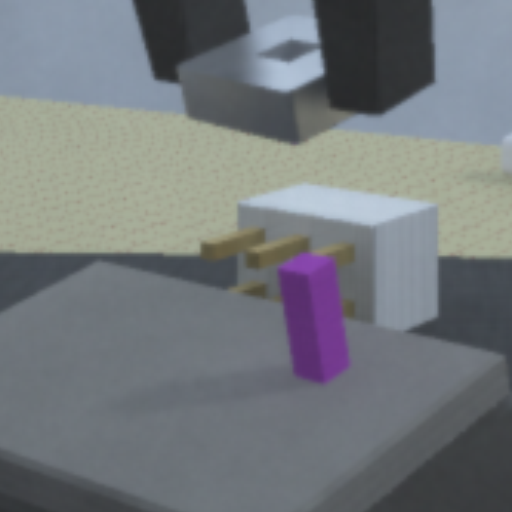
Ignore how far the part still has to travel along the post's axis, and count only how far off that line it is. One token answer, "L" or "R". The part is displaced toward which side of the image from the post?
R

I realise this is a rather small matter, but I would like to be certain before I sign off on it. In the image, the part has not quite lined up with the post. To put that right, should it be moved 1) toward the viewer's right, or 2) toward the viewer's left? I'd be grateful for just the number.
2

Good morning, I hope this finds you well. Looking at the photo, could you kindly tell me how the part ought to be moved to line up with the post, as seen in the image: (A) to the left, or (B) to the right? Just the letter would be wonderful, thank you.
A

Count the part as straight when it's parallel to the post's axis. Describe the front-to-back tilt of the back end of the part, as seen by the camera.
Leaning toward the camera

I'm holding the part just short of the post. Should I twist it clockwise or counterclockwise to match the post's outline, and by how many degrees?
Counterclockwise, 5 degrees.

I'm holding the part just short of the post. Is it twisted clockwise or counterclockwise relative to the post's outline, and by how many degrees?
Clockwise, 5 degrees.

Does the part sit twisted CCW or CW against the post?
It sits twisted 5° CW.

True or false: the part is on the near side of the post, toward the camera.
True

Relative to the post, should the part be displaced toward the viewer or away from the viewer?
Away from the viewer

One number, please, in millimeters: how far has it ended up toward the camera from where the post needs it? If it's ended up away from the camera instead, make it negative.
+4 mm

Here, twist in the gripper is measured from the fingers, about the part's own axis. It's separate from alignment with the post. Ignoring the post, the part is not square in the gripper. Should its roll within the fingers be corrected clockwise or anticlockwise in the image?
Anticlockwise

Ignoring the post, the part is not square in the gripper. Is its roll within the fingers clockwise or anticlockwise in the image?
Clockwise
